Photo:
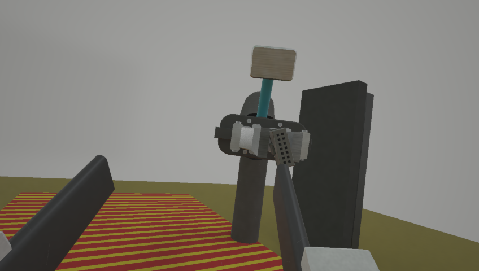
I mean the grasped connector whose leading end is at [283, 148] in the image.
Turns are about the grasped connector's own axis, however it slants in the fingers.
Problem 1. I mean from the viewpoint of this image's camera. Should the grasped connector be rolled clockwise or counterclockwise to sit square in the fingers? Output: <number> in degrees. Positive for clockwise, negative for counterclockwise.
21.4
